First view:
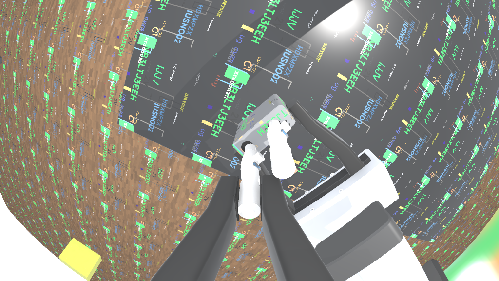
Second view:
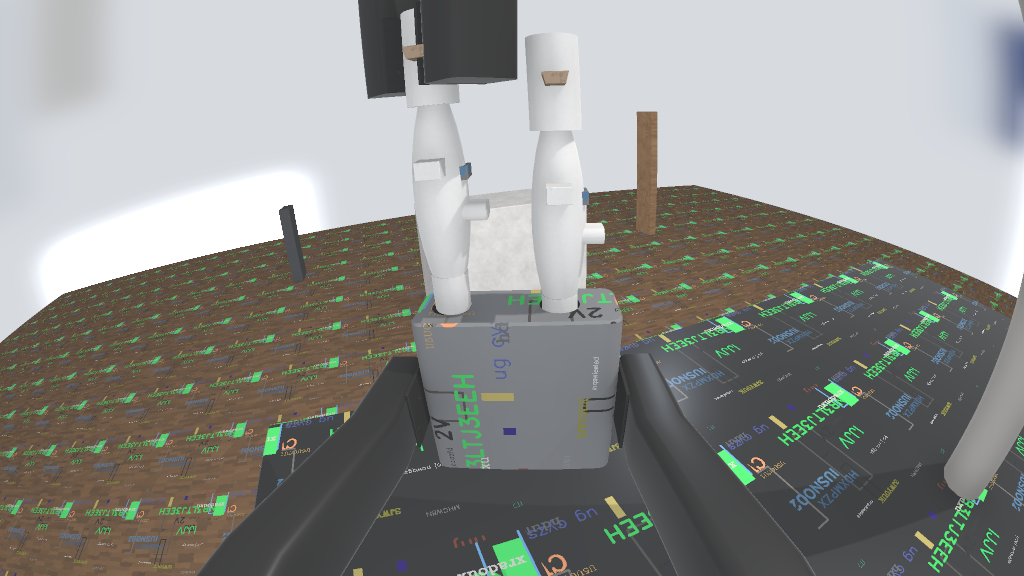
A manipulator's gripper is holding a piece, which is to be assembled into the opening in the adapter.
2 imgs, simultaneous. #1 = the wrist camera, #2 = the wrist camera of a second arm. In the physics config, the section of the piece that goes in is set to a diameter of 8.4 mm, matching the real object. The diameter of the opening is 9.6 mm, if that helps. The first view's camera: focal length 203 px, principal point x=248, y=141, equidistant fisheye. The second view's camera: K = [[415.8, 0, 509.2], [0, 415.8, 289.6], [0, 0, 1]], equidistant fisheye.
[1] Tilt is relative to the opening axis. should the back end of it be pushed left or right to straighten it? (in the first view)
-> left
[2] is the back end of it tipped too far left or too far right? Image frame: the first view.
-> right
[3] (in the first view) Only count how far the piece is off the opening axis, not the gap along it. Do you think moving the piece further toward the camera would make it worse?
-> No
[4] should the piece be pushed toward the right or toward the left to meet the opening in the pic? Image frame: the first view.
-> toward the left
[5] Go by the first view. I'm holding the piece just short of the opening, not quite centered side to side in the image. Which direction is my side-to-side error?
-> Rightward.
